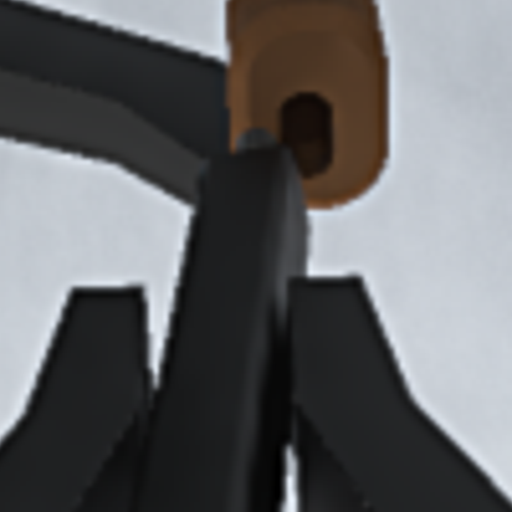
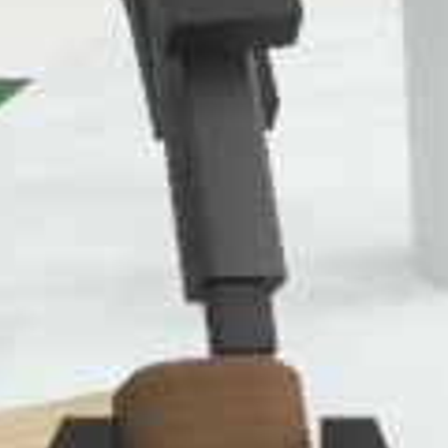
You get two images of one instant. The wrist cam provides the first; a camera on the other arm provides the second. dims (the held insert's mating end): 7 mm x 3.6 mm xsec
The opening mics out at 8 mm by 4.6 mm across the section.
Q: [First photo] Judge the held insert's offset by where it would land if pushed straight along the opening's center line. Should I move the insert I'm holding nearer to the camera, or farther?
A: I should move it nearer.

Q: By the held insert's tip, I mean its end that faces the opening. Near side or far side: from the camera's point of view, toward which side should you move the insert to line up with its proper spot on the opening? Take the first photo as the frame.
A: Near side

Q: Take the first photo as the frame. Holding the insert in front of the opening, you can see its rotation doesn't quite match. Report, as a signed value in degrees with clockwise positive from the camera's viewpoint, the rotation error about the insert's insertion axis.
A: -10 degrees

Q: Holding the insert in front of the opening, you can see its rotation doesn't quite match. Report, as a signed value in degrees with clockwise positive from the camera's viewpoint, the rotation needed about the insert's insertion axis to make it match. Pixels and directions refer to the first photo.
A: +10 degrees

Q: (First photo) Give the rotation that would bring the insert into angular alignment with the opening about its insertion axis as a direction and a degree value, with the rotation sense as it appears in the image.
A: clockwise 10 deg

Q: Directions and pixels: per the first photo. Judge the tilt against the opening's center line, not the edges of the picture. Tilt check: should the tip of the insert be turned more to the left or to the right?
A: left

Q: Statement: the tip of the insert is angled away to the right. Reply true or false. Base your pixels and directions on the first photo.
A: true

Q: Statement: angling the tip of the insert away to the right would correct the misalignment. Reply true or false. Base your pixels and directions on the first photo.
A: false

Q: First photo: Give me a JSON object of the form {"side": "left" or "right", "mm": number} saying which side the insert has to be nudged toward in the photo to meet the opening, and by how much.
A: {"side": "right", "mm": 4}

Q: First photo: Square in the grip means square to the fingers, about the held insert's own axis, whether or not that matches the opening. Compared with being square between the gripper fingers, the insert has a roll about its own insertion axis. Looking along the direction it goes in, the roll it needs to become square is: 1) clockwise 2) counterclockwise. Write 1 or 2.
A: 1
